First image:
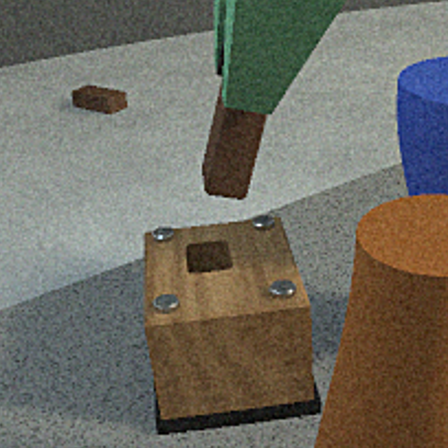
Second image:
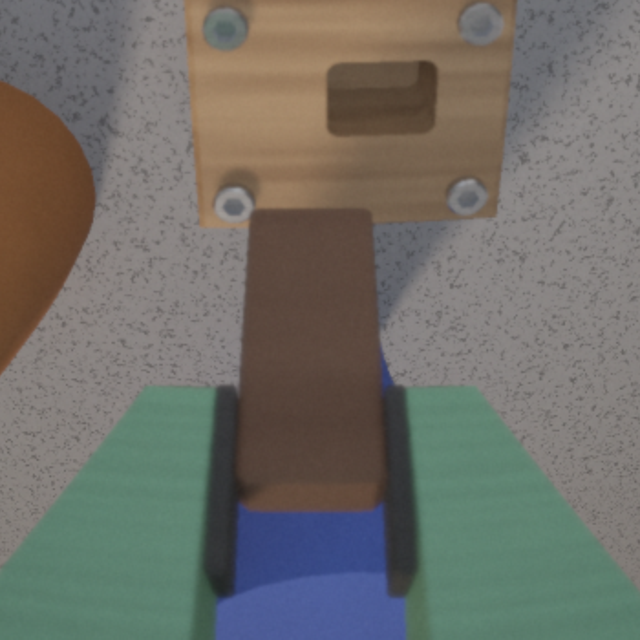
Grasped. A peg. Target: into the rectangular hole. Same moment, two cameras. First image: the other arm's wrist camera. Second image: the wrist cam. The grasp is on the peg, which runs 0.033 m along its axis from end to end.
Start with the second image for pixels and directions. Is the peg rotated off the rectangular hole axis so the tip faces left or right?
right

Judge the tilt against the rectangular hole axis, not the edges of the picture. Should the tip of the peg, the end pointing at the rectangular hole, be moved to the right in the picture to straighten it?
No

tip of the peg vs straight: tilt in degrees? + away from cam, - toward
-16°

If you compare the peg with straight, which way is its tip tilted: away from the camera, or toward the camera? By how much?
Toward the camera, 16 degrees

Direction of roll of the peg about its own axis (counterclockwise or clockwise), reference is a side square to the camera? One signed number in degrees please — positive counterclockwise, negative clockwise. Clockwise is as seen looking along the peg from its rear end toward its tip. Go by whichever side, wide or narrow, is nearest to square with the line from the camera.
0

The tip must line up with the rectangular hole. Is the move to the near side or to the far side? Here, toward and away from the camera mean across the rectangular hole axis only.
near side

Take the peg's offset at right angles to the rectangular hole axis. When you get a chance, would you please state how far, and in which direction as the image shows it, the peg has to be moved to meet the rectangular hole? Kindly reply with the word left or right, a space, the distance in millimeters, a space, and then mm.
right 11.3 mm

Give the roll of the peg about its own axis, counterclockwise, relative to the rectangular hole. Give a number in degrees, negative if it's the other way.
0
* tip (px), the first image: [222, 185]
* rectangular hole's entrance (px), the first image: [208, 256]
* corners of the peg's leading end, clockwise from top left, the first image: [204, 172], [236, 177], [241, 200], [207, 194]
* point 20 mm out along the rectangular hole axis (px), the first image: [200, 184]
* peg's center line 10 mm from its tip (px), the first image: [232, 146]
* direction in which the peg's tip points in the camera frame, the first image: [-0.25, 0.87, 0.43]
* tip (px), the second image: [310, 230]
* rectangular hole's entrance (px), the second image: [382, 99]
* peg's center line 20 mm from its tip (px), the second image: [310, 383]
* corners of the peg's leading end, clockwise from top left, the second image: [258, 208], [363, 208], [360, 249], [261, 249]
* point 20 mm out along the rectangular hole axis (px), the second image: [401, 173]
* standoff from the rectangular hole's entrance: 24.0 mm
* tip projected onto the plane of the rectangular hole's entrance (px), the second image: [304, 132]
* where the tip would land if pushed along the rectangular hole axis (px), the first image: [231, 275]
